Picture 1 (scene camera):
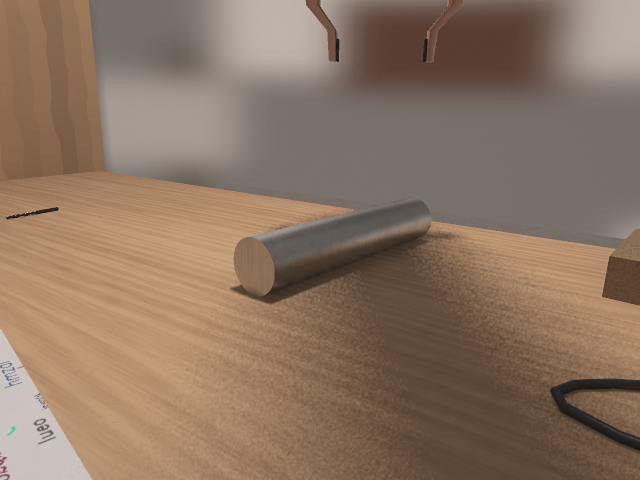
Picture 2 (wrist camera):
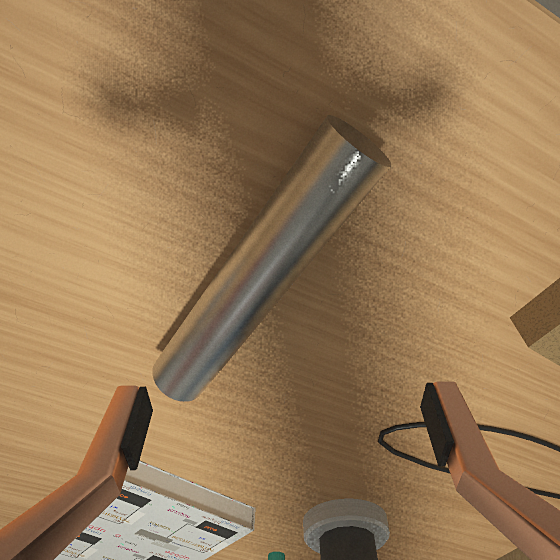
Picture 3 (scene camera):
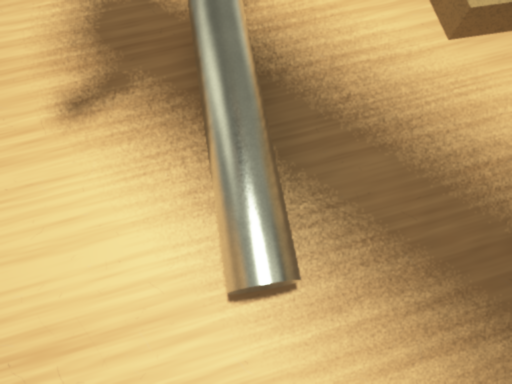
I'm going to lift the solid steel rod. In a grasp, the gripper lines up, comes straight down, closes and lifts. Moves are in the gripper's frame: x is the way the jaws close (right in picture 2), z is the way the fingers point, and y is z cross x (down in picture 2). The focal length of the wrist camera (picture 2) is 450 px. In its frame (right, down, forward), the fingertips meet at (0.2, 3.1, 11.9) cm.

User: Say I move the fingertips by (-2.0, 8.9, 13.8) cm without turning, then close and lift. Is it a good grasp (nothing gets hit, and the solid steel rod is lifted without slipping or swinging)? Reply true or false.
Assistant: false

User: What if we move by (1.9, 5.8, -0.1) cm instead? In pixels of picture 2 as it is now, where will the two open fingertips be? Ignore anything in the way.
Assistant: (238, 510) and (451, 507)

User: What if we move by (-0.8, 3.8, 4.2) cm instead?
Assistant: (171, 374) and (356, 371)

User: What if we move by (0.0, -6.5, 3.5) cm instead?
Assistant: (131, 105) and (431, 99)
